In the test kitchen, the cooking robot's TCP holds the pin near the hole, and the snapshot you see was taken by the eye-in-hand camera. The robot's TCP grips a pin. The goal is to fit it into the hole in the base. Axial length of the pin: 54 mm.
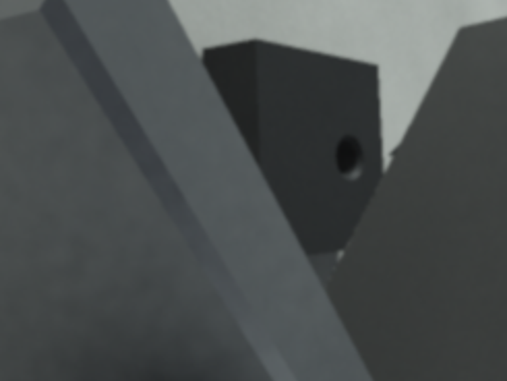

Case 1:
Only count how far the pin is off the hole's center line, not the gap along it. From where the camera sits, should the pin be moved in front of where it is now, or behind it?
behind
